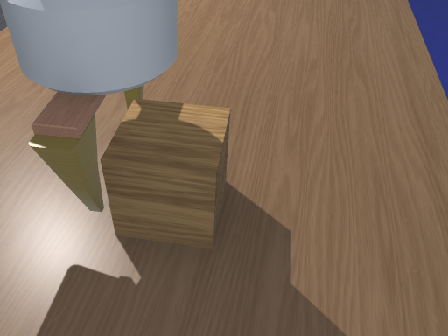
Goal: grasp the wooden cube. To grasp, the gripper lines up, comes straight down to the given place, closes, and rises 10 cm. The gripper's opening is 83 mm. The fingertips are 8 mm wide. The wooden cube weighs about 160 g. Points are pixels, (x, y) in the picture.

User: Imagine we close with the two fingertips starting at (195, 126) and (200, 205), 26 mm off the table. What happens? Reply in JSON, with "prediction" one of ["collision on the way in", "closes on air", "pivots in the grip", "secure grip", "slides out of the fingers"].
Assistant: {"prediction": "collision on the way in"}
